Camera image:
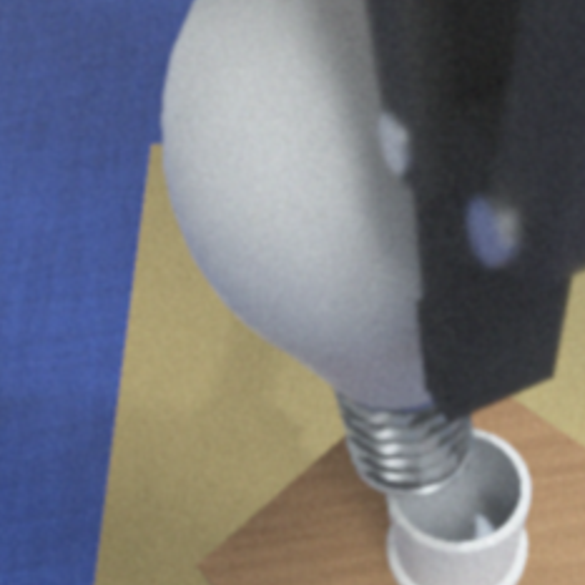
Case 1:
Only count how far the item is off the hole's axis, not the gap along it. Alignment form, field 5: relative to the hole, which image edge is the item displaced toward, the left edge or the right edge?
Left edge
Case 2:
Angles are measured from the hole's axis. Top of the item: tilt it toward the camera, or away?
Toward
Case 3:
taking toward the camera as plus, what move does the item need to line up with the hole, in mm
+6.7 mm
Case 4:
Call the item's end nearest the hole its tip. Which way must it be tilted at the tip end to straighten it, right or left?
left
